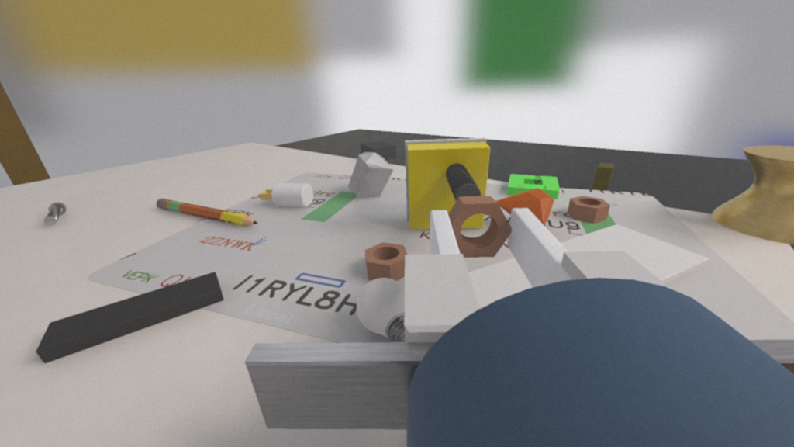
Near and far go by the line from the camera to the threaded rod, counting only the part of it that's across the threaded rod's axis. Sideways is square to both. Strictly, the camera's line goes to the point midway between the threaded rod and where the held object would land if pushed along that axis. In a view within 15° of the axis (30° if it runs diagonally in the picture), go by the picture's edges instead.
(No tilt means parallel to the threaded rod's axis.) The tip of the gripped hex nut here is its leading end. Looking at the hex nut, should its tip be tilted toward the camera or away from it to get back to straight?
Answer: toward

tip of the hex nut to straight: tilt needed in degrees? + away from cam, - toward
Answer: -5.3°

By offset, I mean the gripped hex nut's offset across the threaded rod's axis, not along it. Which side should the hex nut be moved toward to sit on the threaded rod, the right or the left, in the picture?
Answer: right

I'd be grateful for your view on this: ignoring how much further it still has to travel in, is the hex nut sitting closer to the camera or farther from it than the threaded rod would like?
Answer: closer

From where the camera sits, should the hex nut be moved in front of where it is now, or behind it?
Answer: behind

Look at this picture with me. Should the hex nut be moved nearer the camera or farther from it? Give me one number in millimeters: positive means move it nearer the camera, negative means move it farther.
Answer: -2.1 mm
